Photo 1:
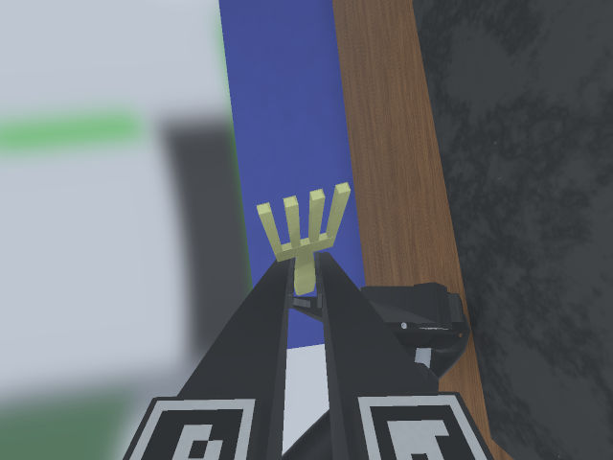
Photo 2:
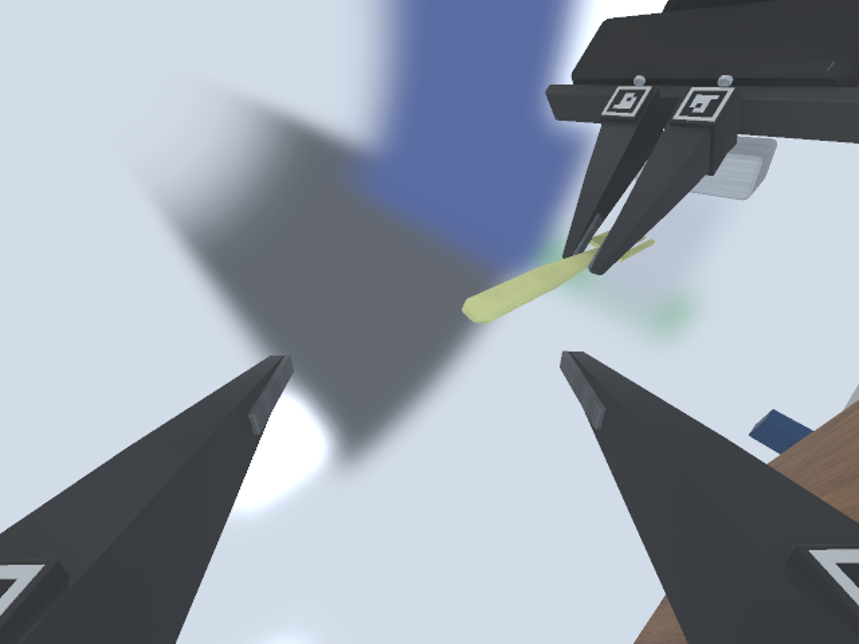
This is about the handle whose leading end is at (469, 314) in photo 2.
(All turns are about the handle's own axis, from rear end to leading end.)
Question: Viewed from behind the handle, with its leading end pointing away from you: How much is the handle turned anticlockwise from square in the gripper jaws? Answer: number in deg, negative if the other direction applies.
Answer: +15
